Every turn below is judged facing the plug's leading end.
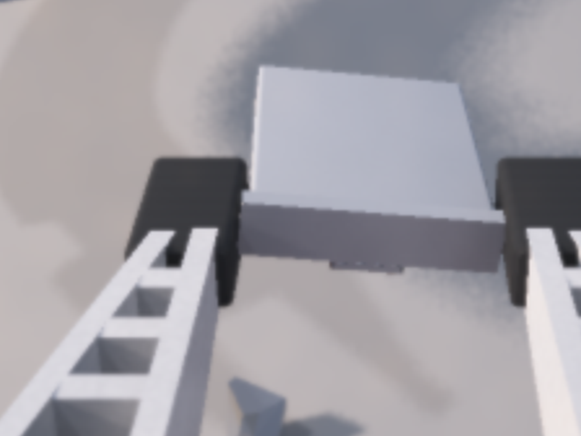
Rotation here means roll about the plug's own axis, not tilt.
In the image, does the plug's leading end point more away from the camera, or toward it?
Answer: Away
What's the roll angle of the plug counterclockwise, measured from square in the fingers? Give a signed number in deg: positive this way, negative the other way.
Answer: 7.7
